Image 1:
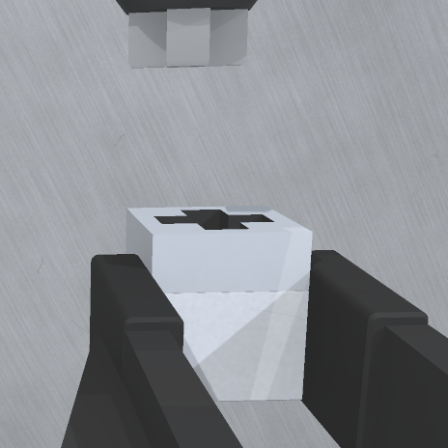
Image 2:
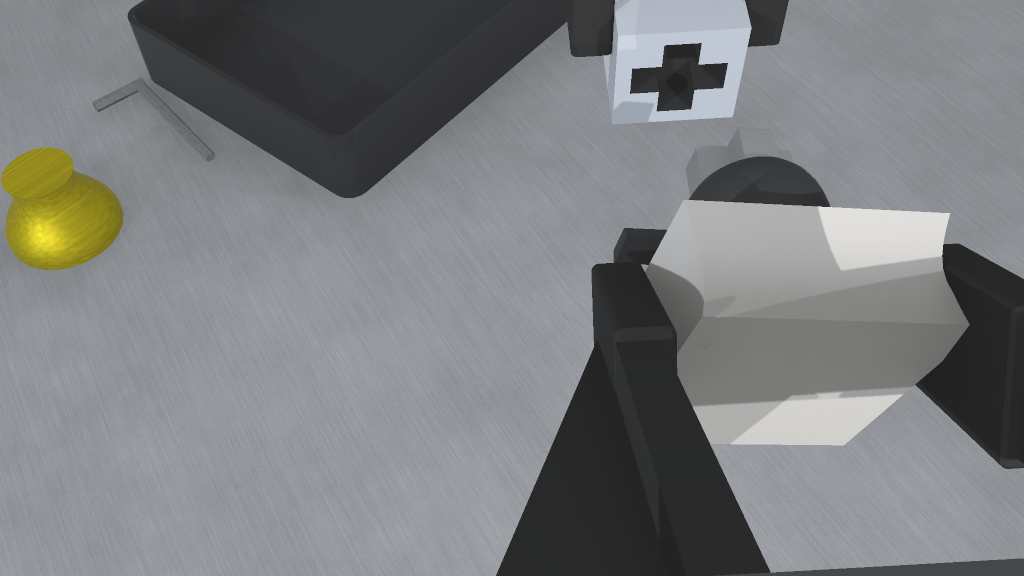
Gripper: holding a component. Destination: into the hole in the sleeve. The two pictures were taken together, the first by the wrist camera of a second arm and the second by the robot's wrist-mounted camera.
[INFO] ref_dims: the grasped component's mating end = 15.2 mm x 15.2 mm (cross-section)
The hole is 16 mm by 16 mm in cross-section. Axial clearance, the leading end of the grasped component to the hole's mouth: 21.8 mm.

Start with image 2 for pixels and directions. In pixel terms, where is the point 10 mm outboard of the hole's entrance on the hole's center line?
(686, 123)

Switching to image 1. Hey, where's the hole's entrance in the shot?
(213, 219)

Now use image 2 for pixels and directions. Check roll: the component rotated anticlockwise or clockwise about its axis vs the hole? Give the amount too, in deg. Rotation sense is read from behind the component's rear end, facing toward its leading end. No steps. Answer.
clockwise, 11 deg

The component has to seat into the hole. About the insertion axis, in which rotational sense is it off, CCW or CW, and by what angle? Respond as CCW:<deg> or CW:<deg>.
CW:11

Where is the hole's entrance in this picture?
(678, 78)

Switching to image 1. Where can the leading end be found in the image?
(186, 66)

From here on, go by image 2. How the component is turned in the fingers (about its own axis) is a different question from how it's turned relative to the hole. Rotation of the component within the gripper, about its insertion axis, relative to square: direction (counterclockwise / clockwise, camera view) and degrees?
clockwise, 11°

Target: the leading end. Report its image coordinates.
(737, 157)

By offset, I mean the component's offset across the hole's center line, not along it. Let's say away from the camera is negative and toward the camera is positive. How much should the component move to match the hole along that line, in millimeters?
-3.7 mm

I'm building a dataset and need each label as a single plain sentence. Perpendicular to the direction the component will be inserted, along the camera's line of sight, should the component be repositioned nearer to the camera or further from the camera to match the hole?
It should be repositioned further from the camera.

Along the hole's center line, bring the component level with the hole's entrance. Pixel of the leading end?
(716, 54)

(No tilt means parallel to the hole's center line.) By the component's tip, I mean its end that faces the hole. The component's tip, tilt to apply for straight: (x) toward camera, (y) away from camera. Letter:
y

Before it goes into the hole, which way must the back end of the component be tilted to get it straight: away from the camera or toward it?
The back end must be tilted 3° toward the camera.

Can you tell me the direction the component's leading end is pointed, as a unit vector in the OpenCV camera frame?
[-0.06, -0.87, 0.49]

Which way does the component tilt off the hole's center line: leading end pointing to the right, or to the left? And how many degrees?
0 deg

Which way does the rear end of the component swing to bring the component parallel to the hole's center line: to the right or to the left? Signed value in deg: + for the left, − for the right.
0

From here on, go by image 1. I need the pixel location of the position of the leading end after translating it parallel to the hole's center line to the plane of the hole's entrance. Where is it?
(181, 226)

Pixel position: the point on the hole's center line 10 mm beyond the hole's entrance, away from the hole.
(215, 149)

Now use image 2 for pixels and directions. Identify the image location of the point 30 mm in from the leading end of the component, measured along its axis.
(771, 330)

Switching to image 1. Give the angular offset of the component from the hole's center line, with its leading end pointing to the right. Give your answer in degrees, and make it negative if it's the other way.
1
